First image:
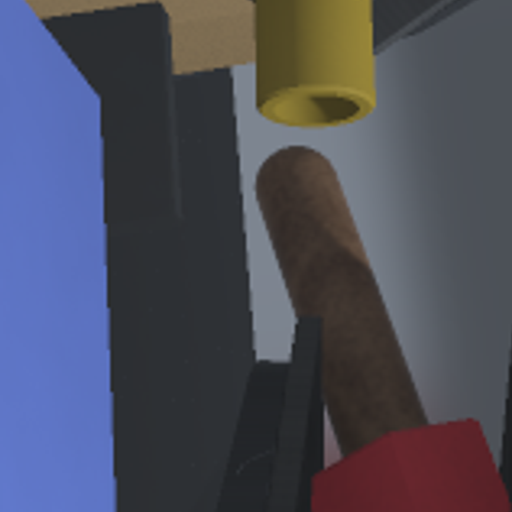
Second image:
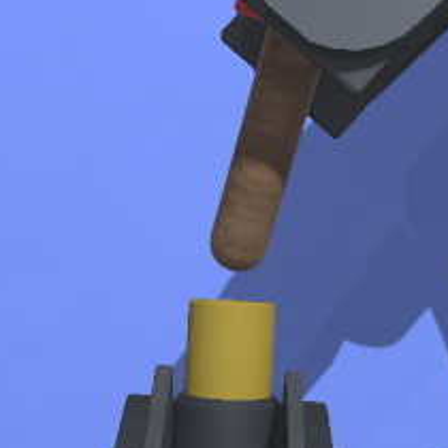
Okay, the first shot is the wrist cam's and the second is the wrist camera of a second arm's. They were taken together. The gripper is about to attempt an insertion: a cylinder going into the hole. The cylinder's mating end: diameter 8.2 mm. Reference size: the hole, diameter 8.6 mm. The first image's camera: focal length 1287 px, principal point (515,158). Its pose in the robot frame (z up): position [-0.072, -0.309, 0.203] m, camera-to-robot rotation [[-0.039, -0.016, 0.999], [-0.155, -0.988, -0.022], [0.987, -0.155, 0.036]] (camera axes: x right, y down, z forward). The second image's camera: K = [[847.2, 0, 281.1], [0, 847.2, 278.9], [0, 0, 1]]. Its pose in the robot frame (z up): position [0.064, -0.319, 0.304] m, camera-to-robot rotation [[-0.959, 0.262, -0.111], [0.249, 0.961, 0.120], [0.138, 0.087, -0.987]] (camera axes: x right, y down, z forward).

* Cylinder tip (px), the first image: (285,154)
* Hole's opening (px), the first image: (316,109)
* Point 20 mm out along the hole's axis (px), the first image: (323,305)
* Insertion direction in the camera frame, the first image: [-0.08, -0.95, 0.29]
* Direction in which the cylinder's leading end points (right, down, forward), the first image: [-0.37, -0.81, 0.45]
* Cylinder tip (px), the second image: (231,269)
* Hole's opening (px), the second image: (232,301)
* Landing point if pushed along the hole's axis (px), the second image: (229,300)
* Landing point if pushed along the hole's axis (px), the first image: (284,112)

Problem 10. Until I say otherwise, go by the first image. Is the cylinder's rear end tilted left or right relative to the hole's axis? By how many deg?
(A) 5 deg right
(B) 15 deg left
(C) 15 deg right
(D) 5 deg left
C

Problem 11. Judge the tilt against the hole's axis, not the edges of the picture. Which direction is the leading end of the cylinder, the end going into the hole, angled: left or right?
left

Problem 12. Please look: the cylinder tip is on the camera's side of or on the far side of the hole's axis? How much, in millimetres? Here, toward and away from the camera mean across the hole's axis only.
1 mm to the far side

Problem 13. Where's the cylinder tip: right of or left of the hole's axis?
Left

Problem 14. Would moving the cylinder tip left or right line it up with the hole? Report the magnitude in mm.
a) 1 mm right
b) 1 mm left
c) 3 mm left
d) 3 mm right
d

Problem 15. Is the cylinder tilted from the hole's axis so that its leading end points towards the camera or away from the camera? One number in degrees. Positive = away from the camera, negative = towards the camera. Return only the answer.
14

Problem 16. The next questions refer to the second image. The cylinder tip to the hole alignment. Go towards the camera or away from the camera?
Towards

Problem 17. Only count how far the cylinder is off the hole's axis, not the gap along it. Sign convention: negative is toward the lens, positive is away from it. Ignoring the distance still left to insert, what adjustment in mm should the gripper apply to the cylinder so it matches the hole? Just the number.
-3
